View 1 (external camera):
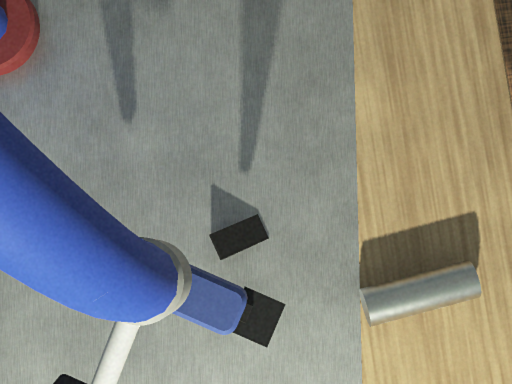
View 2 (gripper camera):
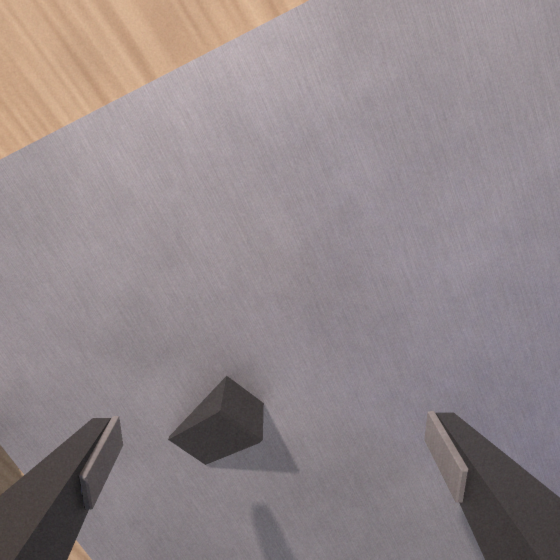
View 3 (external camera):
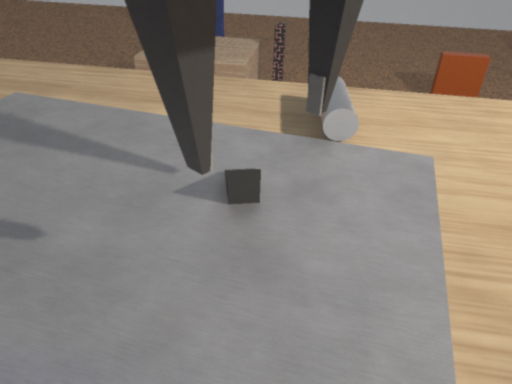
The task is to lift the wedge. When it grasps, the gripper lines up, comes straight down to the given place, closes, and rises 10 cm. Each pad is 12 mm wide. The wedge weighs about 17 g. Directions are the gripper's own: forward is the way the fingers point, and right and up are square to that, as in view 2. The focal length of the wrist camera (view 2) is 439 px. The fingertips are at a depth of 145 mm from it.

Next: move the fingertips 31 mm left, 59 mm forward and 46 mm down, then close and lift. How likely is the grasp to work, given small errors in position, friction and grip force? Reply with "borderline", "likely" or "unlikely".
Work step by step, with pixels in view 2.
Open fingertips: (107, 434) and (312, 430)
Their height above the table: 13 mm
Way in: clear.
The fingers overlap it by 16 mm from their tips.
They meet a corner or a slope.
That's too steep for friction to hold.
Answer: unlikely

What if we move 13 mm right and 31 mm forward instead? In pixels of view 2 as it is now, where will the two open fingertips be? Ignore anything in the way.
(180, 379) and (431, 376)

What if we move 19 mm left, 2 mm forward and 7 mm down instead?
(69, 444) and (366, 439)

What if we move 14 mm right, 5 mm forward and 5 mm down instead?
(168, 431) and (458, 427)
